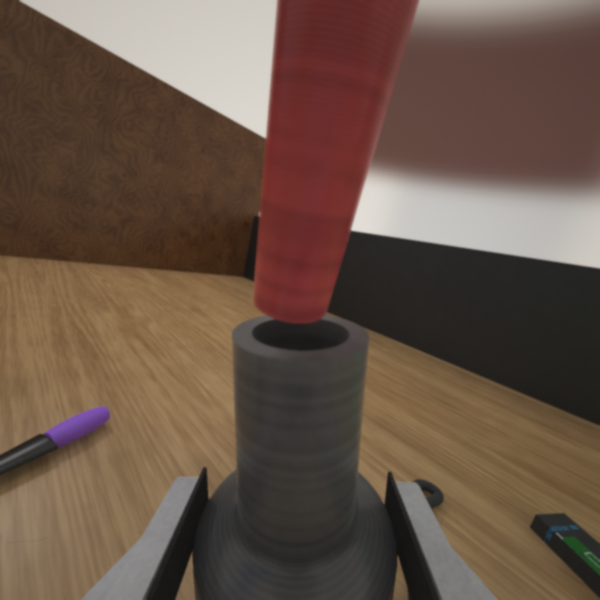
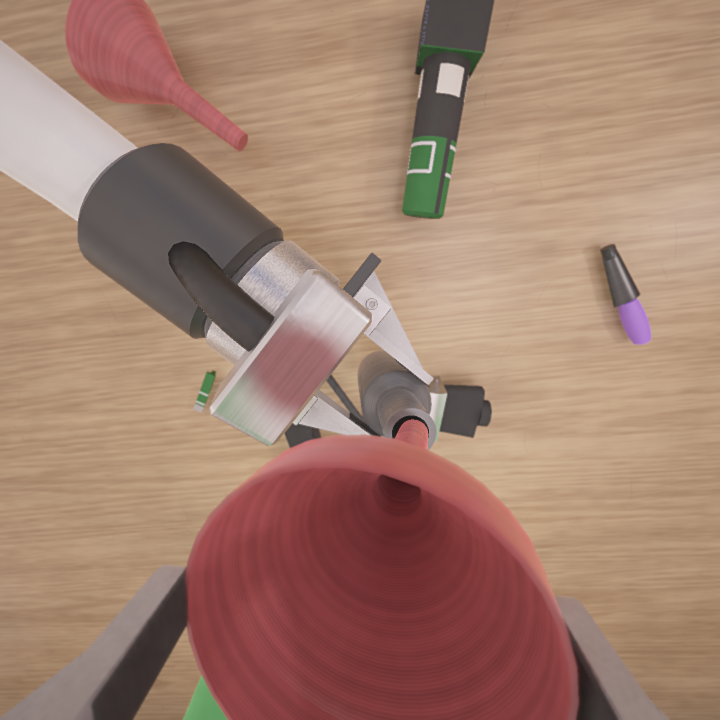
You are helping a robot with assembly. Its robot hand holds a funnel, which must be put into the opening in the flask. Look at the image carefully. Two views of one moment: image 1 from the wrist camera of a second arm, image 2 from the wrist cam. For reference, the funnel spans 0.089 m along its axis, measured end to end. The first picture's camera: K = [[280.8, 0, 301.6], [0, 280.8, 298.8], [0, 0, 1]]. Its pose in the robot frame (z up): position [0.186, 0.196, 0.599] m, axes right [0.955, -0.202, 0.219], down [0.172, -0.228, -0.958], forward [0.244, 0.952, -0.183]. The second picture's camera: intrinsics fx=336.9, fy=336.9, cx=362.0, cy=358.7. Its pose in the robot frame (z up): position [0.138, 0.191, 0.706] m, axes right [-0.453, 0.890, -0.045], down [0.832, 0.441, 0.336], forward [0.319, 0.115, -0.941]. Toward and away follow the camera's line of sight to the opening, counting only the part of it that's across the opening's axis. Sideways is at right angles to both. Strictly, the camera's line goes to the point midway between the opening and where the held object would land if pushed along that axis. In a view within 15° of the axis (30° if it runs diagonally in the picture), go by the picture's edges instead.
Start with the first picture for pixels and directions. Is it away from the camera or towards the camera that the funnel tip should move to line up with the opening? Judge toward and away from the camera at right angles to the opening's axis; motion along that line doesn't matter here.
Away
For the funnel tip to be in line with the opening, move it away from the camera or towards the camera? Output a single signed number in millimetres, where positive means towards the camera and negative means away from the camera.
-0.9
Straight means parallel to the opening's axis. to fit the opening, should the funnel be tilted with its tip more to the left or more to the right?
right
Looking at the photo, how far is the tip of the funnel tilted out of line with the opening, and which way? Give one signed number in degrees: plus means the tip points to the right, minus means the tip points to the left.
-9°
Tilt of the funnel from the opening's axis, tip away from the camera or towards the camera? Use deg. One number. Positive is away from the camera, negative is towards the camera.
14
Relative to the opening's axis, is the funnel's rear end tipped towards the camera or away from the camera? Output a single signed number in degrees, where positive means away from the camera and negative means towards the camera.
-14
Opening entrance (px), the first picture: [300, 331]
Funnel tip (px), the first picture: [290, 302]
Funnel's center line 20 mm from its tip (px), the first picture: [317, 157]
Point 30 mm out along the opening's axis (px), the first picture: [305, 120]
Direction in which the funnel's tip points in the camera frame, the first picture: [-0.18, 0.87, 0.45]
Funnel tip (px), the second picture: [413, 433]
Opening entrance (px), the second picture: [410, 433]
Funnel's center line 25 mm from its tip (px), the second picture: [406, 460]
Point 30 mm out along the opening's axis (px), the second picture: [428, 469]
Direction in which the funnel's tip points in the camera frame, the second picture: [0.24, -0.13, 0.96]
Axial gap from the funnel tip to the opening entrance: 4.9 mm
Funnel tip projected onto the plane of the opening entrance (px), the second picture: [411, 429]
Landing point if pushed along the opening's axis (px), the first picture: [289, 333]
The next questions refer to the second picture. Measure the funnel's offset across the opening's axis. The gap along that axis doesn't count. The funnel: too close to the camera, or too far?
Too close
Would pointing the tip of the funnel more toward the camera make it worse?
No
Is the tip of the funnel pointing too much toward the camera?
No
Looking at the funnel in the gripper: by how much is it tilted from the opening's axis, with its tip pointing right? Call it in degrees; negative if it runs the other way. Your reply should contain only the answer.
14
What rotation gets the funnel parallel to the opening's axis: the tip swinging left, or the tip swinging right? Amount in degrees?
14° left
